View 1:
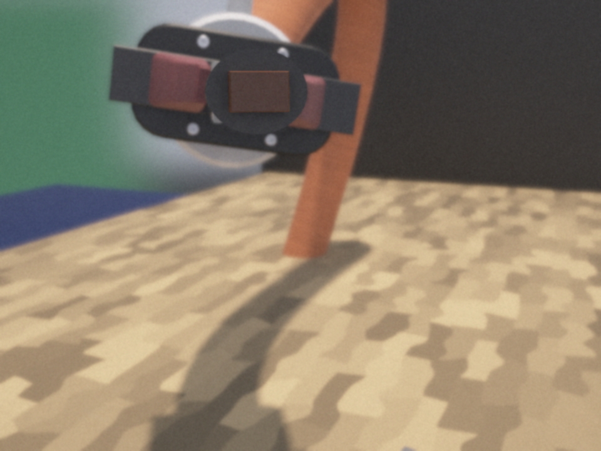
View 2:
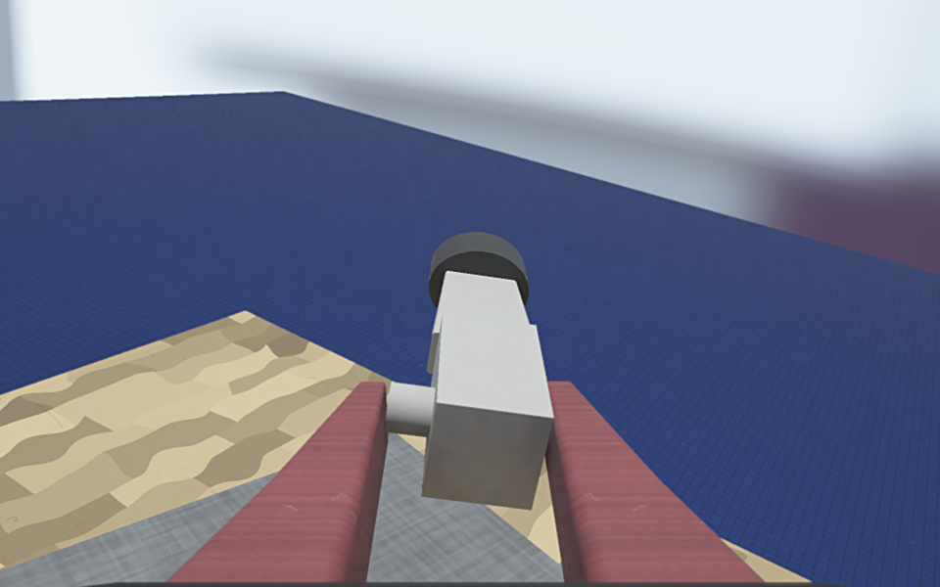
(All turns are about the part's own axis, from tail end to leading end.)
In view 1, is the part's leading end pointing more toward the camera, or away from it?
toward

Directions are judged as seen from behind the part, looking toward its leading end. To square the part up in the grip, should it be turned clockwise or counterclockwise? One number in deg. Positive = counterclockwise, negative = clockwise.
8.8

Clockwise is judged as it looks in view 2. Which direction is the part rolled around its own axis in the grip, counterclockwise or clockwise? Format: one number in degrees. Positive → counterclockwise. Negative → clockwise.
-8.8

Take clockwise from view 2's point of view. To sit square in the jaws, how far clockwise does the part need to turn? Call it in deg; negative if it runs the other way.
-8.8

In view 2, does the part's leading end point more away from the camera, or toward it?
away
